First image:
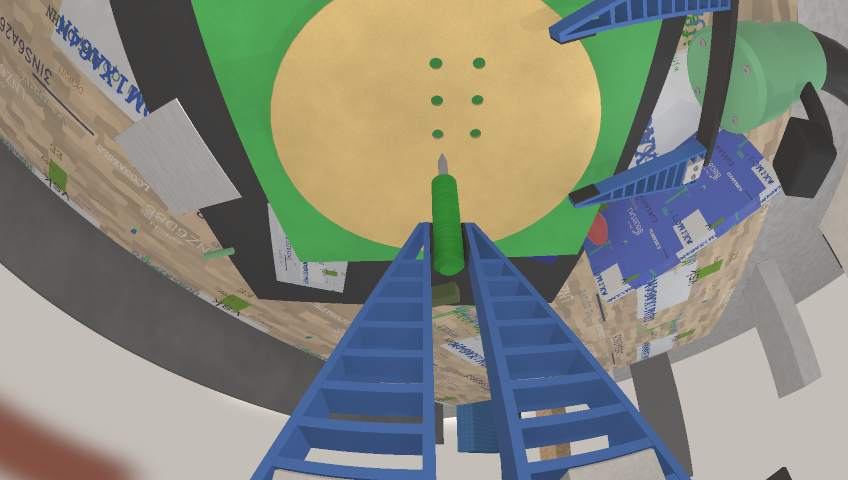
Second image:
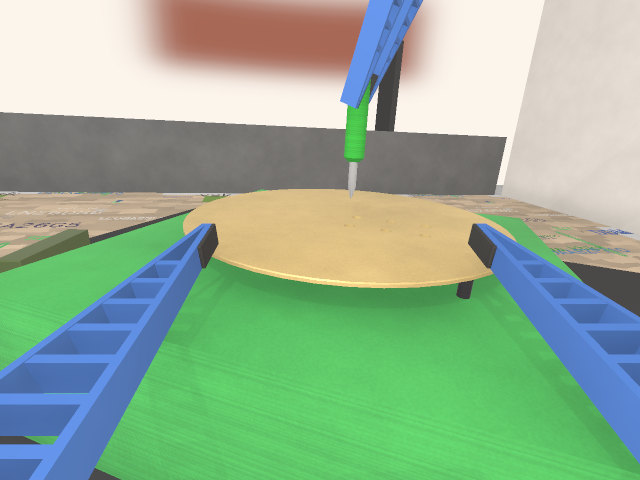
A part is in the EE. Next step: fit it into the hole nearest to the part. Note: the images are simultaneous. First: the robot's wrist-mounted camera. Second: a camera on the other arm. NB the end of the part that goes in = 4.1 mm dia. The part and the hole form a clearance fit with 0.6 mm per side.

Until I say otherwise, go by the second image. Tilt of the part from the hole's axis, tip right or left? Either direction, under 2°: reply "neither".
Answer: neither
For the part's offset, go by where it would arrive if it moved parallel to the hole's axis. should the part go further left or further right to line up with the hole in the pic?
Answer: further right
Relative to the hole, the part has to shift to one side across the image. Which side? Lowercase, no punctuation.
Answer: right
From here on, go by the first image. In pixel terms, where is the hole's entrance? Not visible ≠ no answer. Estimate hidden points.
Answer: [437, 134]
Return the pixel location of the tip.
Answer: [442, 153]
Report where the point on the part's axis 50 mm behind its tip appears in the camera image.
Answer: [447, 239]
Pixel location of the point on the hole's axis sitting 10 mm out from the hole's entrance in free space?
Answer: [438, 146]
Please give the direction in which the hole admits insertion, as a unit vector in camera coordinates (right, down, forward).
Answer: [0.00, -0.77, 0.64]
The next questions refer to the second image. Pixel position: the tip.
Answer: [350, 198]
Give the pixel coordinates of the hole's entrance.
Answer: [357, 217]
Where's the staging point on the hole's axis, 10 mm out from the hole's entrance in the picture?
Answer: [359, 198]
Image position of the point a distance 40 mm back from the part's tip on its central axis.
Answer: [357, 117]
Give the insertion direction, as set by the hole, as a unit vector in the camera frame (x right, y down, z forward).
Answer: [-0.05, 0.95, 0.32]
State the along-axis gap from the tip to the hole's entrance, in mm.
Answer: 10.1 mm
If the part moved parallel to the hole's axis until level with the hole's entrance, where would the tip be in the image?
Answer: [349, 217]
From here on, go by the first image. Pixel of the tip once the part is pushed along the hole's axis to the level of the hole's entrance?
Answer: [441, 141]
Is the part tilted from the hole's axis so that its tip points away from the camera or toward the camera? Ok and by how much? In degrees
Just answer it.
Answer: 0°
